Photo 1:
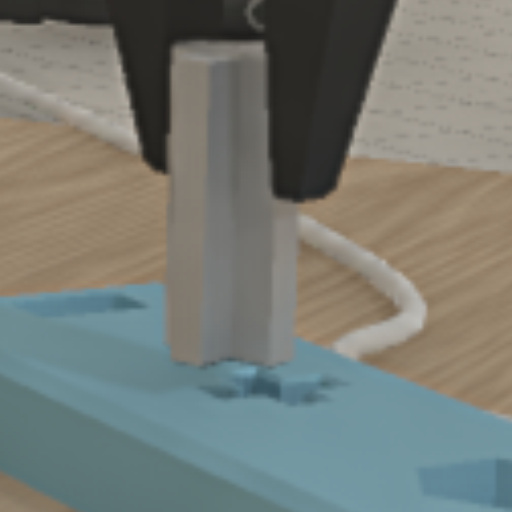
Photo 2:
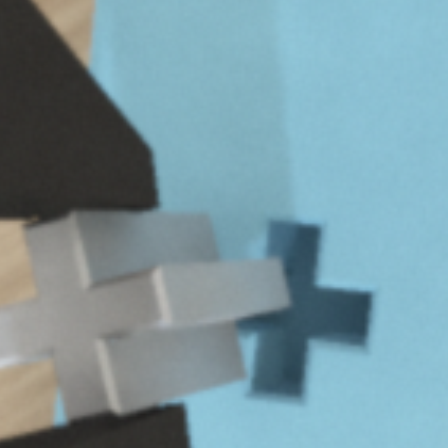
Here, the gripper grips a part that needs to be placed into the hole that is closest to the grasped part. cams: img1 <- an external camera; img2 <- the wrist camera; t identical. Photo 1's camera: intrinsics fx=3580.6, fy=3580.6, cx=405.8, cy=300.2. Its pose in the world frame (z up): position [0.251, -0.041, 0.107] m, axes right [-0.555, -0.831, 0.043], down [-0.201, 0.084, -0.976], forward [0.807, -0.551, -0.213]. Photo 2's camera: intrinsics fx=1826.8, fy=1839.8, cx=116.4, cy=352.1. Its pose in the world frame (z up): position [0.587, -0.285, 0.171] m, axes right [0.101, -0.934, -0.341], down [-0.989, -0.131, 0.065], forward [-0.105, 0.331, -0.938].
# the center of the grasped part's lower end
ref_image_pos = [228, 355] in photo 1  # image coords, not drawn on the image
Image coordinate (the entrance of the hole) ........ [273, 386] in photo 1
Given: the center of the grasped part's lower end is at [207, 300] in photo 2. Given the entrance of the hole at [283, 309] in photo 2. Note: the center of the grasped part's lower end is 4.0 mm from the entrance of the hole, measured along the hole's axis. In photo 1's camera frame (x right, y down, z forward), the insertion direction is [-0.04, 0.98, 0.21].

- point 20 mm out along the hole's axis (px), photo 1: [280, 207]
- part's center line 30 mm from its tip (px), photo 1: [237, 83]
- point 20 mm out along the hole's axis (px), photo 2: [219, 319]
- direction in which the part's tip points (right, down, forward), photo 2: [0.34, -0.06, 0.94]
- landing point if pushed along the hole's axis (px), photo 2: [220, 299]
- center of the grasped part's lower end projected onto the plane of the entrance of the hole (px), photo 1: [226, 391]

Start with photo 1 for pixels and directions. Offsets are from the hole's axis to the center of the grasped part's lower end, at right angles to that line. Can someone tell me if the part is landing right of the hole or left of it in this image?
It's landing left of it.

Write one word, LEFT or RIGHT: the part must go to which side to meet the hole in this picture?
RIGHT

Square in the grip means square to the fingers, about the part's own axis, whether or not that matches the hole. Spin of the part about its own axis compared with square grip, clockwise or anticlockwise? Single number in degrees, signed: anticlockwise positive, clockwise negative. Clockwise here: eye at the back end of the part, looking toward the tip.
6

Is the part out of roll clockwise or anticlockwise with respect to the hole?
anticlockwise

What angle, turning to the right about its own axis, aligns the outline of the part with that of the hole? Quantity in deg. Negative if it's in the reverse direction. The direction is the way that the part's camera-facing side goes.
-20

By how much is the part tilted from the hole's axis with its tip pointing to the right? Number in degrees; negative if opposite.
0

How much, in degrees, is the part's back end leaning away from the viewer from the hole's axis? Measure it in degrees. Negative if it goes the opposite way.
0

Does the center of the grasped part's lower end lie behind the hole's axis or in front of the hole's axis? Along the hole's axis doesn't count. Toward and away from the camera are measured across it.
in front

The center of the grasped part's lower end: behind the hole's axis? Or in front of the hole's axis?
in front

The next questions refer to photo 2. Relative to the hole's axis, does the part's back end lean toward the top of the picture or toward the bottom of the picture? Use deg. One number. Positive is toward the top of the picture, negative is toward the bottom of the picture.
0
